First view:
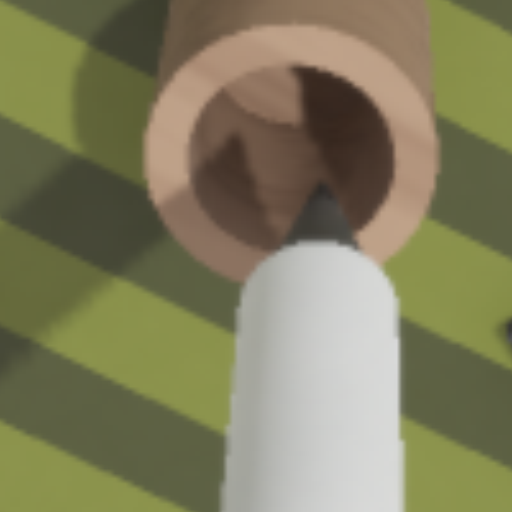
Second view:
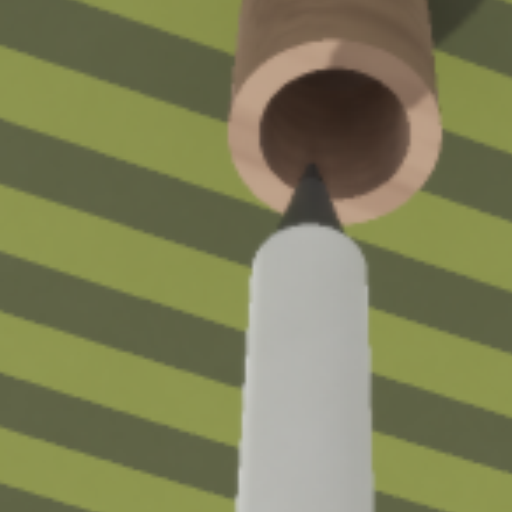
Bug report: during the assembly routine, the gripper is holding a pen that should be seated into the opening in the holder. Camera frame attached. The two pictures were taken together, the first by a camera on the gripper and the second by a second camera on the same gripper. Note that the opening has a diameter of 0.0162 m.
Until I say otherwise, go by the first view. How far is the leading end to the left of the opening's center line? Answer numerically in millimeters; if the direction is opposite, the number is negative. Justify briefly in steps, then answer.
Leading end at (322, 188), opening at (291, 160)
Gap along the axis ≈ 5.7 mm
Pushed straight in, it lands at (323, 157)
Its miss has a component of 31.8 px right
Scale that way ≈ 12.96 px/mm
Offset = 31.8 / 12.96 = 2.5 mm
So: -2.5
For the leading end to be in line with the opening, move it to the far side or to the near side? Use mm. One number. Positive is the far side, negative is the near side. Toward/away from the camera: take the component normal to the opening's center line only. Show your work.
The first view: leading end at (322, 188), opening at (291, 160)
The second view: leading end at (311, 167), opening at (334, 135)
Let g be the gap along the axis, d the offset away from the first view's camera, and s the offset to the right in the first view
s ≈ 2.5 mm
In the first view it looks 1.9 mm out along the axis: 0.41 g + 0.91 d - 0.01 s = 1.9
In the second view it looks 3.3 mm out along the axis: 0.49 g - 0.87 d + 0.07 s = 3.3
Solving: g = 5.6 mm, d = -0.4 mm
So: 0.4
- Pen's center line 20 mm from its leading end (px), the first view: (318, 311)
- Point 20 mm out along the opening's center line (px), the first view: (284, 277)
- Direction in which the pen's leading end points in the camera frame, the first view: [0.00, -0.37, 0.93]
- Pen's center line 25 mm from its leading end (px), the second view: (308, 301)
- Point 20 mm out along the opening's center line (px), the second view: (335, 234)
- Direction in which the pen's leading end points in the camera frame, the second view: [-0.01, -0.54, 0.84]
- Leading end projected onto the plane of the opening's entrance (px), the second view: (312, 140)
